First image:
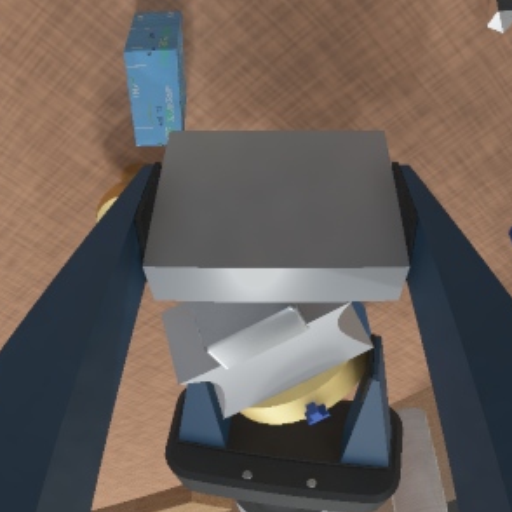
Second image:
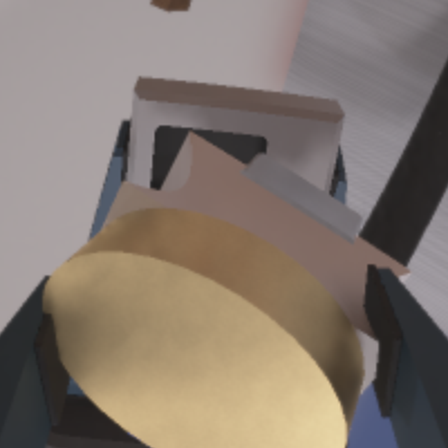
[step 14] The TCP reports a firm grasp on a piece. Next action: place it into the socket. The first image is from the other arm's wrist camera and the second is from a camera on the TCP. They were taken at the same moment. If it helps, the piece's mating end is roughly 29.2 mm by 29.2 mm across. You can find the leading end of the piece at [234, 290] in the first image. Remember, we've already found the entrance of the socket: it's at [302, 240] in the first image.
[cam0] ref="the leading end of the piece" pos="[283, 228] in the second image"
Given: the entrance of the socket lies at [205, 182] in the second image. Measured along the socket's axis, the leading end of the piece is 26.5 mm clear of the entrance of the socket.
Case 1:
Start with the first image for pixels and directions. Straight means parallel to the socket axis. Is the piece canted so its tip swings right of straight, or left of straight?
Left

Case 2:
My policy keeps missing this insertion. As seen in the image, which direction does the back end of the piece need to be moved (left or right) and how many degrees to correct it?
Left, 19.4 degrees

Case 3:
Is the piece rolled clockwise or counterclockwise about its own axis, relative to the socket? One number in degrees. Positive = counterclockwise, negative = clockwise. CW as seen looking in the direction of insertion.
-19.6

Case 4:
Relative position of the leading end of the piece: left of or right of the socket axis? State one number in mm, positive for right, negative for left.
-19.0

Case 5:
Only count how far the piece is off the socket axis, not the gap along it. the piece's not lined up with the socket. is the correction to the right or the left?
to the right

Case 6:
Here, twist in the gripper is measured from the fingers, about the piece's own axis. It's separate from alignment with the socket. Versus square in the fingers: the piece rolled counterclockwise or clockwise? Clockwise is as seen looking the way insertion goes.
clockwise

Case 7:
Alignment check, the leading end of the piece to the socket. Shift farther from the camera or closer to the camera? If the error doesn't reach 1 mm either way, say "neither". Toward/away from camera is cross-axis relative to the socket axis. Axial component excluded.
closer

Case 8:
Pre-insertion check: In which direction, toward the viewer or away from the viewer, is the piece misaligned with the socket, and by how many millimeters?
Away from the viewer, 2.2 mm
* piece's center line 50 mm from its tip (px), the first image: [289, 357]
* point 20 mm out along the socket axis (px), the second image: [205, 213]
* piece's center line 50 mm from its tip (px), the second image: [216, 335]
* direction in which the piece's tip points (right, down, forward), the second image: [0.32, -0.46, 0.83]
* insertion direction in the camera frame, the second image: [-0.01, -0.53, 0.85]
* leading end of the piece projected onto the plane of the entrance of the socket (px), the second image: [275, 185]
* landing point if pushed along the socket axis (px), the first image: [227, 235]

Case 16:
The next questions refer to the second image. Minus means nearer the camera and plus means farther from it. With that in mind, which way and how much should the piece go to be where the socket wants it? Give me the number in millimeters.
-2.8 mm

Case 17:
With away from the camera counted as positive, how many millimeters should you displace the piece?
-2.8 mm
